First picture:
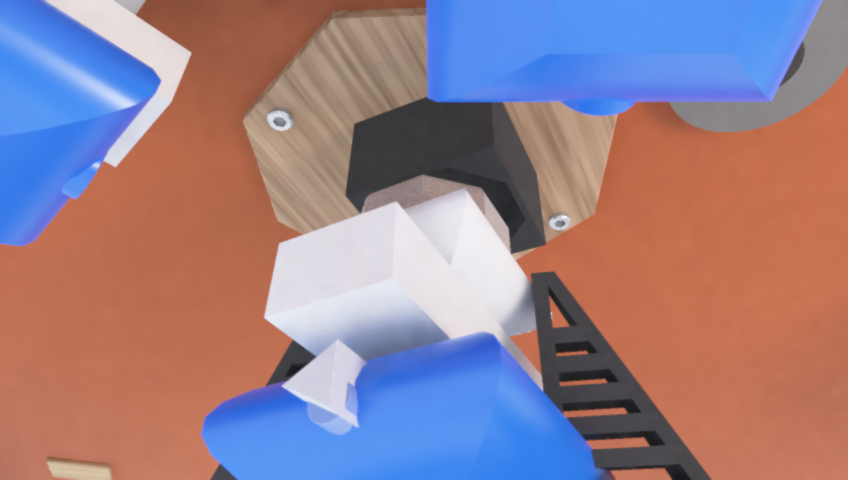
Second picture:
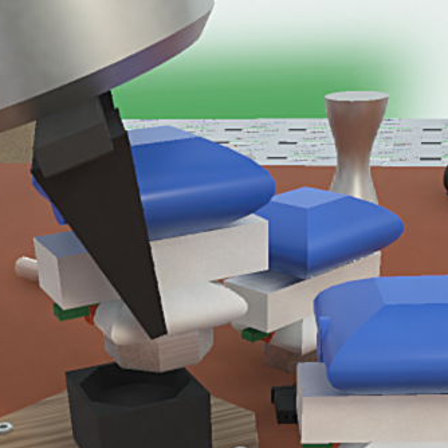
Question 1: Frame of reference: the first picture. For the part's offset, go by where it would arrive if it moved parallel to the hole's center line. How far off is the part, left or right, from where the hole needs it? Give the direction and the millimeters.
4 mm left
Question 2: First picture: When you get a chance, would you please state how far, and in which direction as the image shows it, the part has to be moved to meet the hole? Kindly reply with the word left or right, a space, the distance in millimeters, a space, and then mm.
right 4 mm
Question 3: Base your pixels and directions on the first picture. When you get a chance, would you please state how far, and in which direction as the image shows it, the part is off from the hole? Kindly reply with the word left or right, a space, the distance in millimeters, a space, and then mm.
left 4 mm
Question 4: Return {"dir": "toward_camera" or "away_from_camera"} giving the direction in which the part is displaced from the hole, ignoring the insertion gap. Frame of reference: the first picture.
{"dir": "toward_camera"}
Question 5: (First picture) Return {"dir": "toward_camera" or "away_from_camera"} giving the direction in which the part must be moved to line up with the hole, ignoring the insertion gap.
{"dir": "away_from_camera"}
